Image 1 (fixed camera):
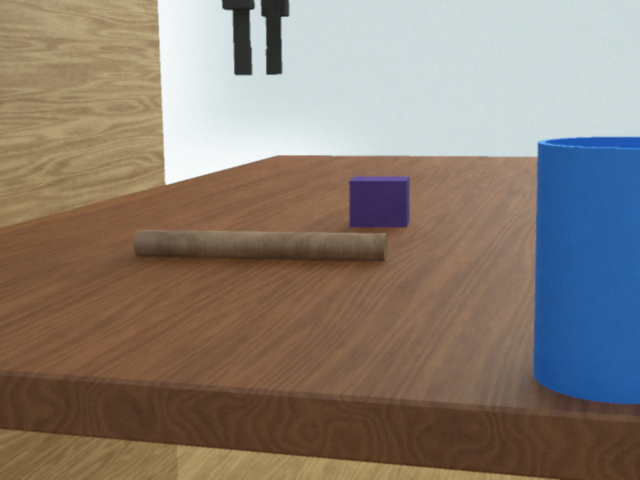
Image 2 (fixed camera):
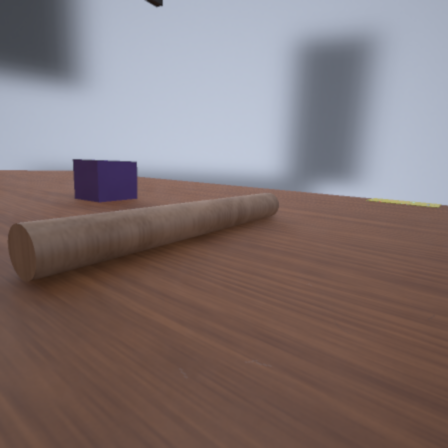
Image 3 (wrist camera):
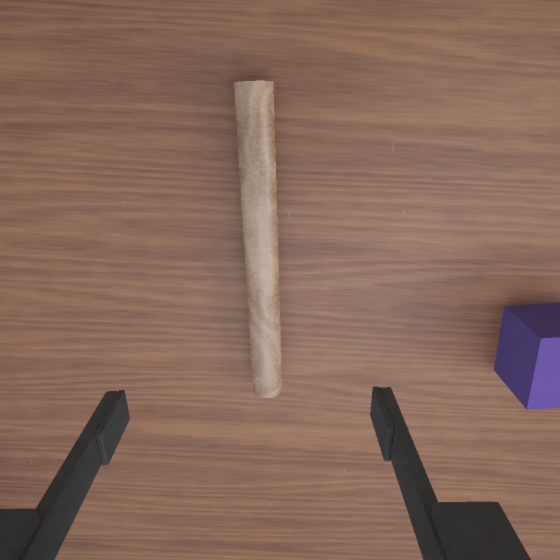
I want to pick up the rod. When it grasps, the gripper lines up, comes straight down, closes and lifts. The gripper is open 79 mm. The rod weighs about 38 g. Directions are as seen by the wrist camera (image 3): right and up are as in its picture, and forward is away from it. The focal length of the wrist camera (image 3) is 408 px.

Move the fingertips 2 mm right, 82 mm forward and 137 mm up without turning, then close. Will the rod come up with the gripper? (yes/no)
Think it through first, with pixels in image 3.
Open fingertips: [190, 95] and [340, 93]
Their height above the table: 9 mm
Way in: clear.
The fingers overlap it by 12 mm from their tips.
Width at the pads: 19 mm
Once gripped, the pads press on it head-on.
Weight: about 38 g
Center of mass: [261, 258], 91 mm horizontally from the middle of where it's gripped
The pads can hold that.
Answer: yes

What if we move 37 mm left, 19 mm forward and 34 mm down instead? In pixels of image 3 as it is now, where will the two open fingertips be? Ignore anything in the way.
[48, 478] and [261, 475]

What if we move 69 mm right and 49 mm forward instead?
[323, 370] and [501, 368]

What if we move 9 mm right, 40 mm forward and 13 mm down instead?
[183, 405] and [370, 403]

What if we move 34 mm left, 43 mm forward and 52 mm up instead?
[84, 252] and [268, 250]

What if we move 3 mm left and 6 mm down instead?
[118, 421] and [361, 417]

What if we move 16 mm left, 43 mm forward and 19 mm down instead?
[127, 417] and [311, 414]

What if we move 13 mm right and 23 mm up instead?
[166, 333] and [409, 330]
